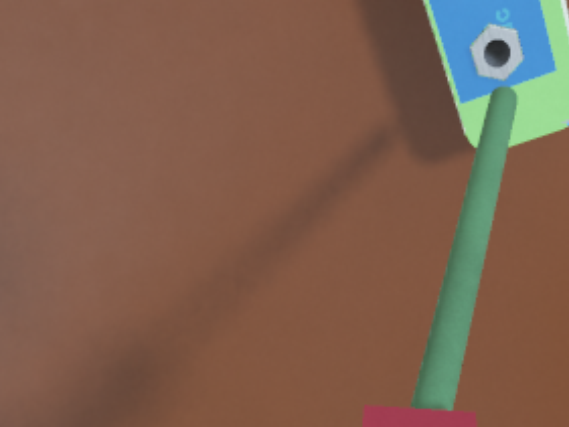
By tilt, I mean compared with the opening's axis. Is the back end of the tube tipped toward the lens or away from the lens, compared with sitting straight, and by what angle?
Away from the lens, 5°

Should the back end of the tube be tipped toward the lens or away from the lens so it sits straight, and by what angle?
Toward the lens, 5°

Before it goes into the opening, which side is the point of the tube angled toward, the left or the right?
It's angled toward the right.

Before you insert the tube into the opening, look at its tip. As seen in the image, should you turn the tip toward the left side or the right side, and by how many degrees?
The left side, 10 degrees

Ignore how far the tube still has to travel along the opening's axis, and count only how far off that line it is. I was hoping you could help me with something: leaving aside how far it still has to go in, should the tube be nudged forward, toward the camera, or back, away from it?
forward

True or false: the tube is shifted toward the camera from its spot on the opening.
False

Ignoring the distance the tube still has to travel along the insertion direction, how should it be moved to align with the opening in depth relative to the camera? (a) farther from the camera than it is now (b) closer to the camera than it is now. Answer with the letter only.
b
